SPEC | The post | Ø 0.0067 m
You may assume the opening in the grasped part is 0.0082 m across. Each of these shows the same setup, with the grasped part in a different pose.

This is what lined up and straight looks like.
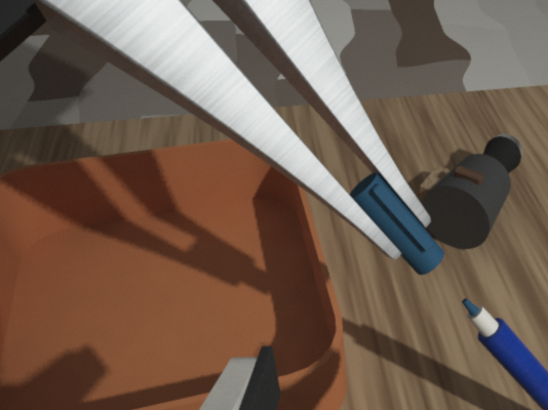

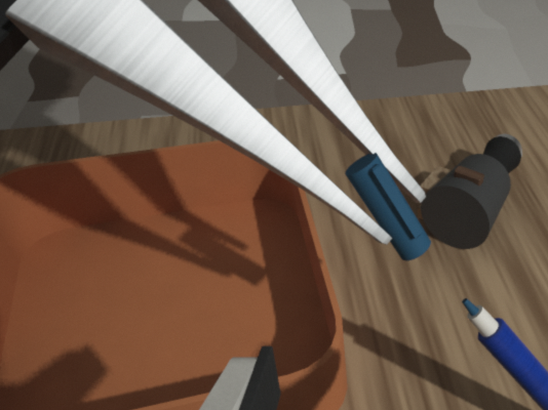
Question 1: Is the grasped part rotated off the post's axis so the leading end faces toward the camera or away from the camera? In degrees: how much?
Away, 4°

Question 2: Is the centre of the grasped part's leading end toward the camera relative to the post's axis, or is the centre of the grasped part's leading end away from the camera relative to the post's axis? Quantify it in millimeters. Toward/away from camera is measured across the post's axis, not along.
Away, 3.6 mm

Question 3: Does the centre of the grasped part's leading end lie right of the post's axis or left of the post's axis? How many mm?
Left, 0.8 mm

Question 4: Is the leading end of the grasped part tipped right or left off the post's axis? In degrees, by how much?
Left, 8°

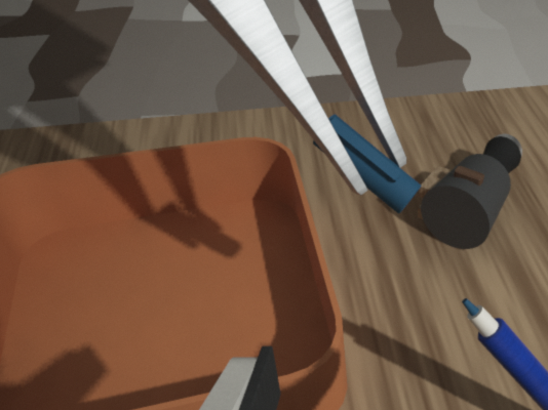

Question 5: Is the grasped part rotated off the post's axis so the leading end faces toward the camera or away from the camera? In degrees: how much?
Toward, 19°

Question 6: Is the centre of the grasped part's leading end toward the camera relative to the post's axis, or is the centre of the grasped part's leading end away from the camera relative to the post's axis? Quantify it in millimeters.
Away, 1.9 mm

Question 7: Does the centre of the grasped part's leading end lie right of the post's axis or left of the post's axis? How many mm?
Right, 7.7 mm

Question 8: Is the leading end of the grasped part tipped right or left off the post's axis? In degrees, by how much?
Right, 10°

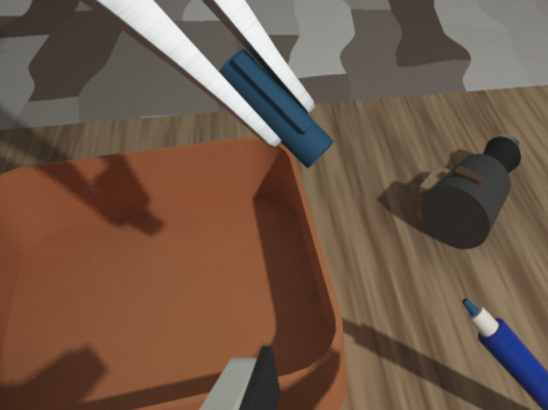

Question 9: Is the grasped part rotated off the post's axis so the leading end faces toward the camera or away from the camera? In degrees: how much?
Toward, 11°

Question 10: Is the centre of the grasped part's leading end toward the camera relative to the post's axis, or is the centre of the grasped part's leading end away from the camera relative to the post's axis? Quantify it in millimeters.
Away, 2.6 mm

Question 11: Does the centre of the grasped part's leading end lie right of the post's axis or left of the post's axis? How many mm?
Left, 2.9 mm

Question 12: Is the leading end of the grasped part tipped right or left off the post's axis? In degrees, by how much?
Right, 3°

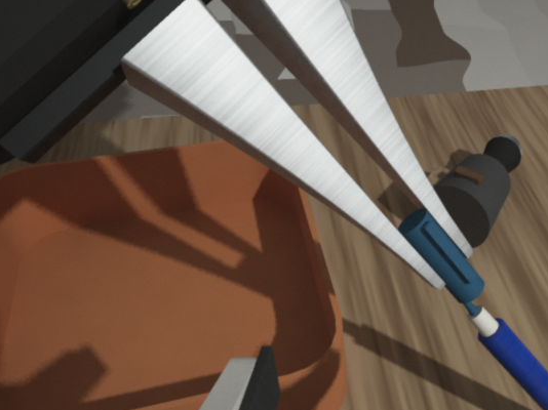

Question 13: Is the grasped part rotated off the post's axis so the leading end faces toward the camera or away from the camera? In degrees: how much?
Away, 3°

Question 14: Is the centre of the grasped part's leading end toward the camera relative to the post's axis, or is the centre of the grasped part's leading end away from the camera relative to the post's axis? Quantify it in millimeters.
Away, 0.8 mm

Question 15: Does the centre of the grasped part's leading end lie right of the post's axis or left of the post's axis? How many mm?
Right, 3.5 mm

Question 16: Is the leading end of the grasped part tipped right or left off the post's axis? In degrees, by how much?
Left, 1°

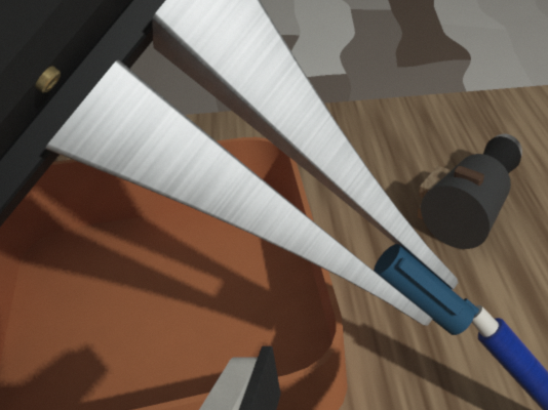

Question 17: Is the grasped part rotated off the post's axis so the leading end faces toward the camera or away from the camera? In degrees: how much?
Away, 1°

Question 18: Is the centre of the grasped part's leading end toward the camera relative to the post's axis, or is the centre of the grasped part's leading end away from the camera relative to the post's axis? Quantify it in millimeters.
Toward, 9.9 mm

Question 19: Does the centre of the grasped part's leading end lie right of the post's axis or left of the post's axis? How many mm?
Left, 4.9 mm

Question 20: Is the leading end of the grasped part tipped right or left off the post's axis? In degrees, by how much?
Right, 7°

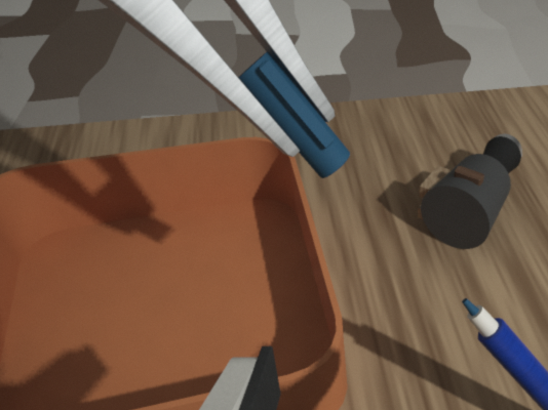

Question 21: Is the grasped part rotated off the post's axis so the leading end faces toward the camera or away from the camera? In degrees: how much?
Away, 3°

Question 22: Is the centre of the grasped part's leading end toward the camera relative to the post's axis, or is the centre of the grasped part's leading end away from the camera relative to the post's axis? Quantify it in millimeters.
Toward, 0.6 mm

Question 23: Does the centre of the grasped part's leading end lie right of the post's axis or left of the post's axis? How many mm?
Left, 1.7 mm

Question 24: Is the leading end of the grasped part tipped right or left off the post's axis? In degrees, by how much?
Left, 2°

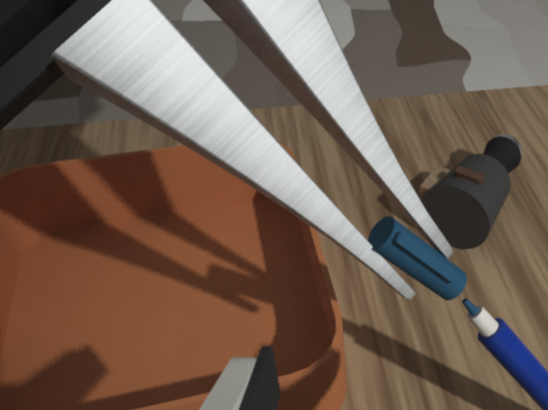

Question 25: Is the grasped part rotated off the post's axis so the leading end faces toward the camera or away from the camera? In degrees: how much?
Away, 12°

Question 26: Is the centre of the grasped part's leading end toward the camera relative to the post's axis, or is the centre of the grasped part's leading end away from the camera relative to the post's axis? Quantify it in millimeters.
Toward, 2.9 mm

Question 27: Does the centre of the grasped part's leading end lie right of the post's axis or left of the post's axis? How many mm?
Right, 0.7 mm

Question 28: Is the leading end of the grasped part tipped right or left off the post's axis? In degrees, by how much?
Right, 10°
